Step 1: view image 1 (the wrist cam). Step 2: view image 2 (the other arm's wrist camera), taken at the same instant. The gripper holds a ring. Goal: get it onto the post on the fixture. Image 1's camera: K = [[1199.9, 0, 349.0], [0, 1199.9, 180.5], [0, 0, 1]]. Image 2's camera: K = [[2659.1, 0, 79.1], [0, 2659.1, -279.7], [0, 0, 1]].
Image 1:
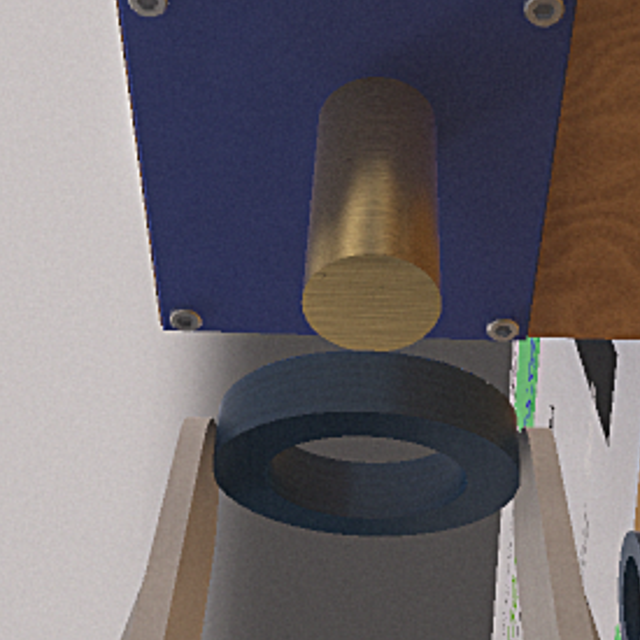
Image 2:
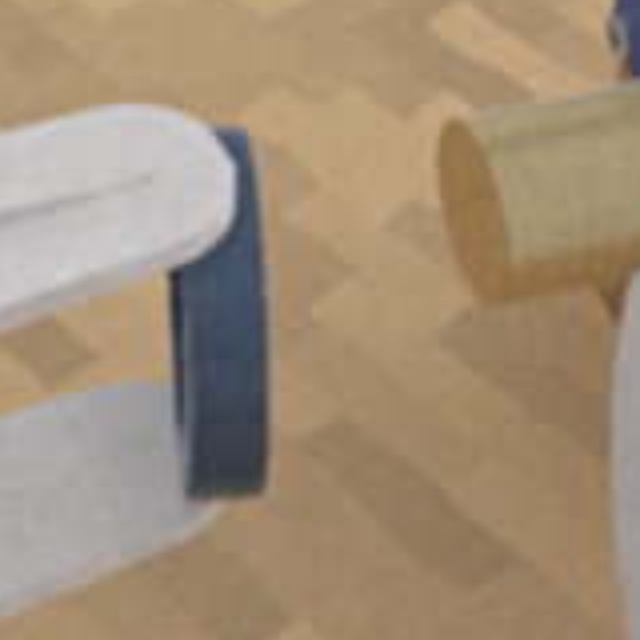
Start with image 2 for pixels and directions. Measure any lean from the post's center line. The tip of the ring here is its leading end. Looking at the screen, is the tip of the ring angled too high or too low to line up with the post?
Too low
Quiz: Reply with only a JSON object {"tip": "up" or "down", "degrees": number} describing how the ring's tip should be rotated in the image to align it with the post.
{"tip": "up", "degrees": 10}
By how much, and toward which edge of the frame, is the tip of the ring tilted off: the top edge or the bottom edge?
10° toward the bottom edge
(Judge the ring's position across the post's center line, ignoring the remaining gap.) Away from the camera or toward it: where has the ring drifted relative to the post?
Toward it
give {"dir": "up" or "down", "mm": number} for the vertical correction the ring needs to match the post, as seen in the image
{"dir": "up", "mm": 4.9}
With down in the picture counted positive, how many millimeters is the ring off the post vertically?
4.9 mm
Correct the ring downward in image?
No
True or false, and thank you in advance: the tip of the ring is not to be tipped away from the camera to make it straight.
False
